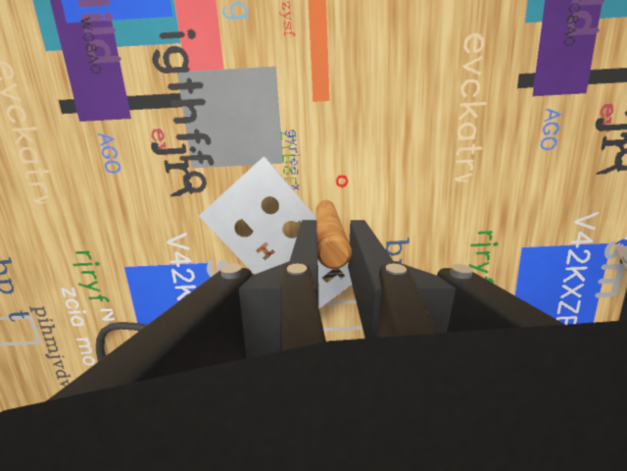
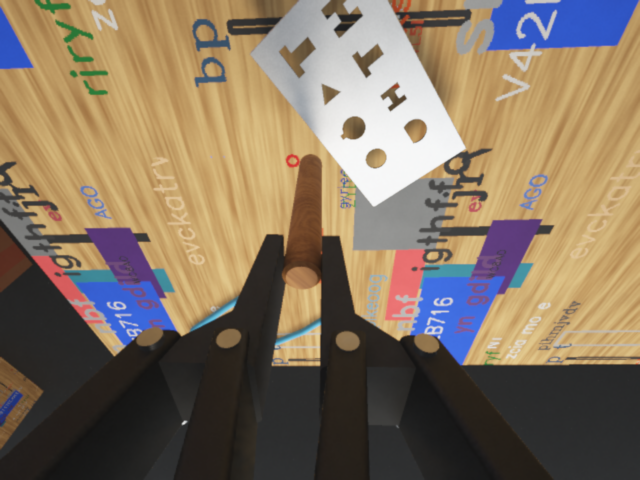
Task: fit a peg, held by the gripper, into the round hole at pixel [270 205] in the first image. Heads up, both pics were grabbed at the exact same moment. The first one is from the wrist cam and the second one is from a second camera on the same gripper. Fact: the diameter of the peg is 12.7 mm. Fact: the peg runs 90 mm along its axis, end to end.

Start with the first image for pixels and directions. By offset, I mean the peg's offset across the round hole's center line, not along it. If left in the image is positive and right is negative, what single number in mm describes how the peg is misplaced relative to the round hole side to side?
-38.1 mm
